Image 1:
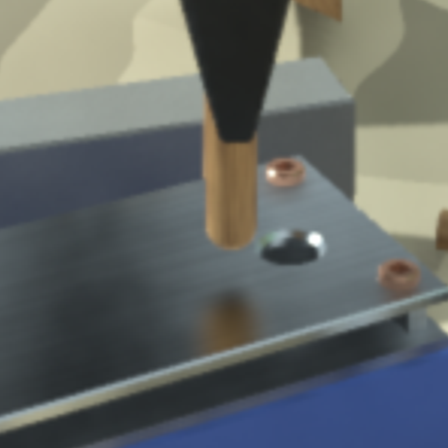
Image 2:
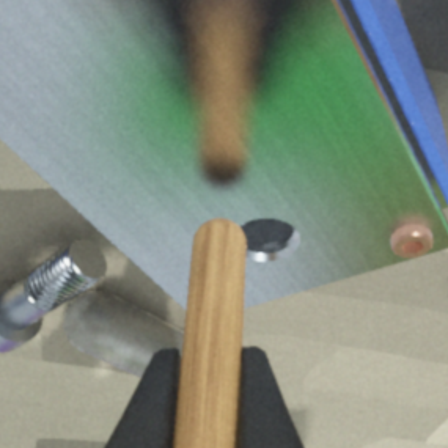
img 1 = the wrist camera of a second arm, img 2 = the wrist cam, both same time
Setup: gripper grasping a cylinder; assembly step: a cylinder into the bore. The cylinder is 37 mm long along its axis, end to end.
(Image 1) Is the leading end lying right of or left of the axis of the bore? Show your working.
Leading end at (231, 246), bore at (290, 247)
Gap along the axis ≈ 3.8 mm
Pushed straight in, it lands at (231, 270)
Its miss has a component of 58.8 px left
Scale that way ≈ 7.07 px/mm
Offset = 58.8 / 7.07 = 8.3 mm
Answer: Left

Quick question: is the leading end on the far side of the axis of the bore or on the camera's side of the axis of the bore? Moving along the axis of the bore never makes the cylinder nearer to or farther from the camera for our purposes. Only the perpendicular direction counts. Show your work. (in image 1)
Image 1: leading end at (231, 246), bore at (290, 247)
Image 2: leading end at (220, 224), bore at (265, 240)
Let g be the gap along the axis, d the offset away from image 1's camera, and s the offset to the right in image 1
s ≈ -8.3 mm
In image 1 it looks 0.2 mm out along the axis: 0.86 g + 0.5 d + 0.01 s = 0.2
In image 2 it looks -6.0 mm across the axis (right is positive): 1.0 d - 0.01 s = -6.0
Solving: g = 3.9 mm, d = -6.1 mm
Answer: Camera's side

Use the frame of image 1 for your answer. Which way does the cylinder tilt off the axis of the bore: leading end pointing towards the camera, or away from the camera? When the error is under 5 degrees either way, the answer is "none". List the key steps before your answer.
If it were straight, the cylinder would be seen about 60° from end-on
It's seen about 58° from end-on
Its back end leans 60 - 58 = 2° towards the camera, so its leading end points away from the camera
Answer: none
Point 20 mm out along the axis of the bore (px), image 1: (290, 122)
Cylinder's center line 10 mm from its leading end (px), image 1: (231, 184)
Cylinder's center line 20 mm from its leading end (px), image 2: (211, 355)
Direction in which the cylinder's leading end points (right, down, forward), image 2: [0.01, -0.79, 0.62]
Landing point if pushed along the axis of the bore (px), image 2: (221, 203)

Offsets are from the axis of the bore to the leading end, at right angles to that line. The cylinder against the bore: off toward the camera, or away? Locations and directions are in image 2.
toward the camera

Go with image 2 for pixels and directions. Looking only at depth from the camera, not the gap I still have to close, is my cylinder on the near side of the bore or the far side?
It's on the near side.
